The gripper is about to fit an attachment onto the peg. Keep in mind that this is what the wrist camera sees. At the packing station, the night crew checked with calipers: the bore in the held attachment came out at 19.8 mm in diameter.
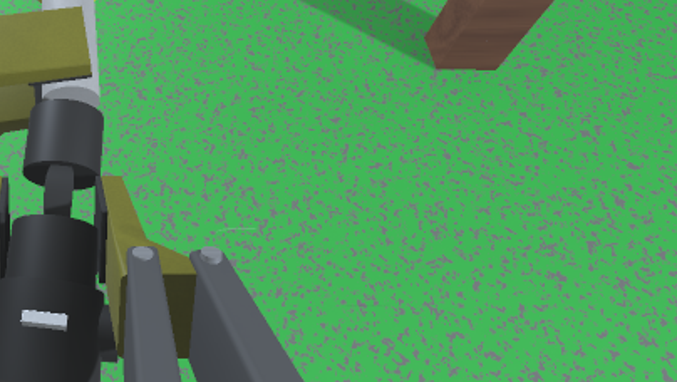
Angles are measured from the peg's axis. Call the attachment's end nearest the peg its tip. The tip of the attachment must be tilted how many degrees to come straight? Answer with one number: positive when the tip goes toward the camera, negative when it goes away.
-2°

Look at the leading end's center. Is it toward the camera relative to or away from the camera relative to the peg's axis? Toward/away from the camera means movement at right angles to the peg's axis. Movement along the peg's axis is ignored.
Toward
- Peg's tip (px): [70, 101]
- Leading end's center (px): [67, 116]
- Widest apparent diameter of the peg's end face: 58 px
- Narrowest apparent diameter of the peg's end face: 29 px
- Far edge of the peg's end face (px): [71, 115]
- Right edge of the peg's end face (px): [100, 100]
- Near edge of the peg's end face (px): [70, 86]
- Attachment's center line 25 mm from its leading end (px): [59, 192]
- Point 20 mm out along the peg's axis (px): [72, 158]

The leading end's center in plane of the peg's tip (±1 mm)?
No
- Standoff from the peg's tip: 6.7 mm
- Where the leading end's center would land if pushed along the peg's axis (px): [66, 98]
